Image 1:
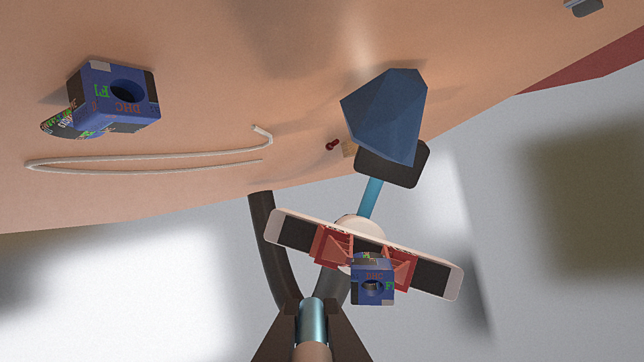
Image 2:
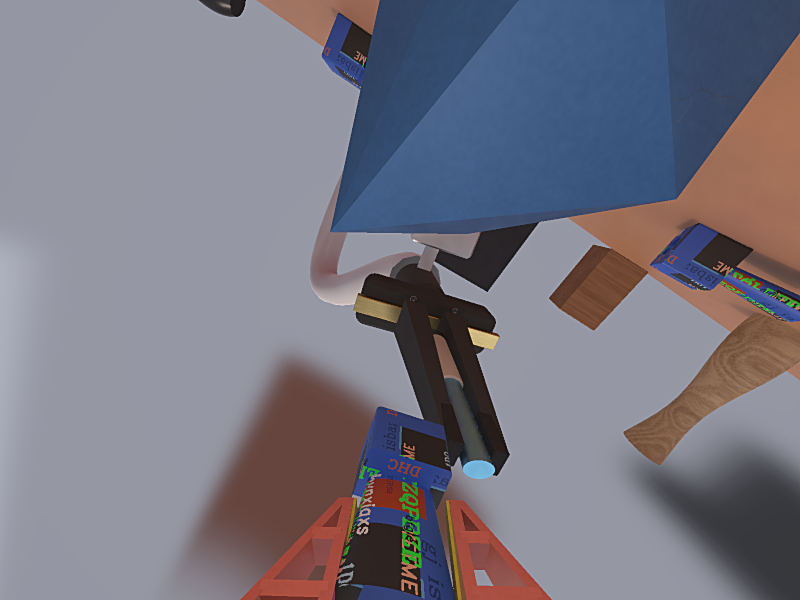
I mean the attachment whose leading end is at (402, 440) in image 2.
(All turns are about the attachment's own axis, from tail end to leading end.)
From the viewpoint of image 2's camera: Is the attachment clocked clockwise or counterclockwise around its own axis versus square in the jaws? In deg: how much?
18° clockwise
